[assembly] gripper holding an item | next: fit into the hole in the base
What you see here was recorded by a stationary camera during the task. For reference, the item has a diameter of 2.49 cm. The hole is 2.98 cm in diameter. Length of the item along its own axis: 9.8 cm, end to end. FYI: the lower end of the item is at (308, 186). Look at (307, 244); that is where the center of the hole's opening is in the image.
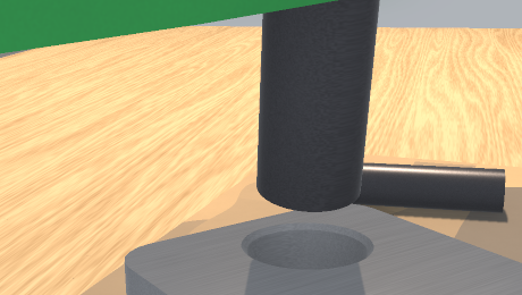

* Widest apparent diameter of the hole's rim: 120 px
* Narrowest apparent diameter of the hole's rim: 42 px
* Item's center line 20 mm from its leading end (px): (313, 109)
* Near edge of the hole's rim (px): (306, 267)
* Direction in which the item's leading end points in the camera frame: [-0.02, 0.89, 0.46]
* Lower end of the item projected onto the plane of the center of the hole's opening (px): (307, 248)
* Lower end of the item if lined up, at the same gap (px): (307, 183)
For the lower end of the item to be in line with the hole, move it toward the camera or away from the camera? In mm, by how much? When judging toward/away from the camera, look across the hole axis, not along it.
2.6 mm away
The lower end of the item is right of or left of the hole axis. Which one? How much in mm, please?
0.2 mm right
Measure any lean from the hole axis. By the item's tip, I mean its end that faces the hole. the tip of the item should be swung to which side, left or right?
right
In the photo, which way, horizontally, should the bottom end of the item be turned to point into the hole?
Right
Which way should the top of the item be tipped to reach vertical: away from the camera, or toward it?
away
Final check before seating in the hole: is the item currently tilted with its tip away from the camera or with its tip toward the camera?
It is tilted with its tip 11° away from the camera.
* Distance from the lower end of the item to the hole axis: 2.6 mm
